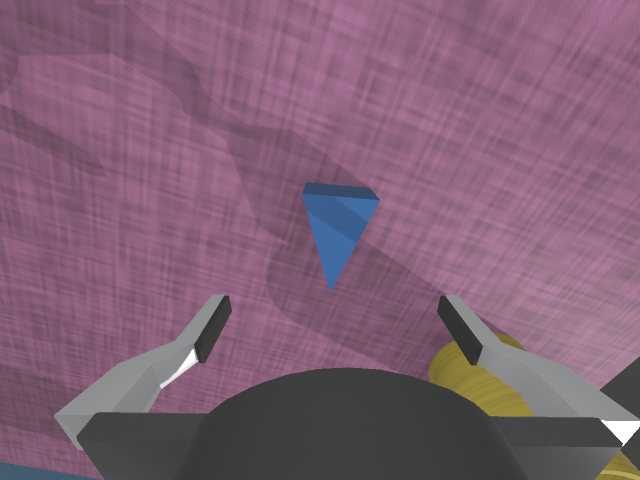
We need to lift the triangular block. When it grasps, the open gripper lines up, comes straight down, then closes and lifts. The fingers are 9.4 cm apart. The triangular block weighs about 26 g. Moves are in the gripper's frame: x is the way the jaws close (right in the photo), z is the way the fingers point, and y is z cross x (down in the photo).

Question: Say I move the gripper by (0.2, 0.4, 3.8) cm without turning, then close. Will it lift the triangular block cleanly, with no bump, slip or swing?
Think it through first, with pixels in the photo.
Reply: Open fingertips: (256, 269) and (413, 269)
Their height above the table: 1.3 cm
Way in: clear.
The fingers overlap it by 1.6 cm from their tips.
Width at the pads: 0.6 cm
Once gripped, the pads press on it about 20° from head-on.
Weight: about 26 g
Center of mass: (335, 223), 3.0 cm horizontally from the middle of where it's gripped
The pads can hold that.
Answer: Yes.

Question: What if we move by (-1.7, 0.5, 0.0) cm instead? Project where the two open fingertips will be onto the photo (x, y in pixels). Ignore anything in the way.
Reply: (197, 312) and (399, 312)

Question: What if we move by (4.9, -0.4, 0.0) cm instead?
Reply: (338, 295) and (551, 295)

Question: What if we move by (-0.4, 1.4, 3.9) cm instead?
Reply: (249, 281) and (400, 281)

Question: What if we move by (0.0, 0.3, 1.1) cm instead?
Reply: (239, 293) and (427, 294)
